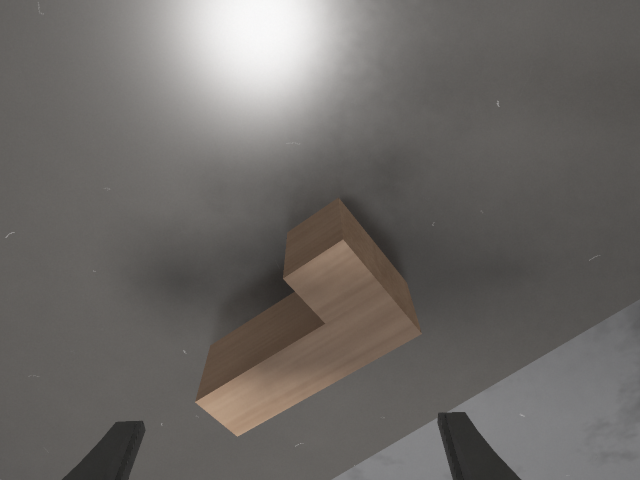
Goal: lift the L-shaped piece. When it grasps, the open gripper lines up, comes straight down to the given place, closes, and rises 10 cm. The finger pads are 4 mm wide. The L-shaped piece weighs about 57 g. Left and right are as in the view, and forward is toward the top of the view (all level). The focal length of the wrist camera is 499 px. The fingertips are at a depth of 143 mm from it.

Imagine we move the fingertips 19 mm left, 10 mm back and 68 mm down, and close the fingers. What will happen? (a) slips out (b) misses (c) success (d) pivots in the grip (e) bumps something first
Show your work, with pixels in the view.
Open fingertips: (151, 310) and (353, 305)
Their height above the table: 8 mm
Way in: a finger hits the L-shaped piece at (362, 343).
Answer: e
